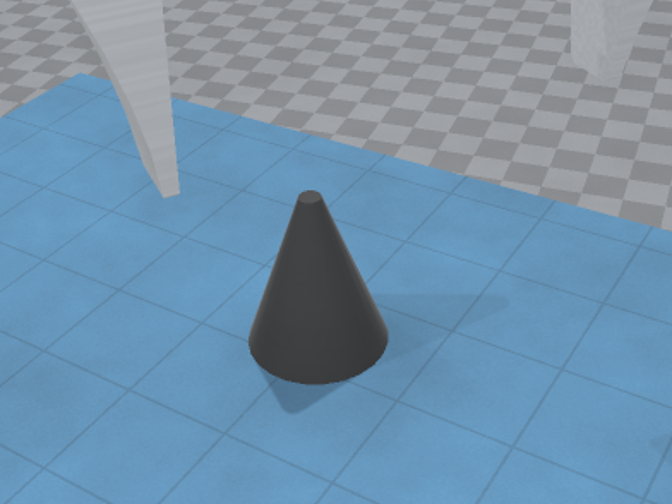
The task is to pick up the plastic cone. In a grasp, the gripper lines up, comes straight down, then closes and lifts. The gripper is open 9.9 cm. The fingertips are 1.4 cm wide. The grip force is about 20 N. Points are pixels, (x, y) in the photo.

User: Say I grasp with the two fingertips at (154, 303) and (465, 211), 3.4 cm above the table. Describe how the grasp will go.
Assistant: It's held firmly, and lifts cleanly.
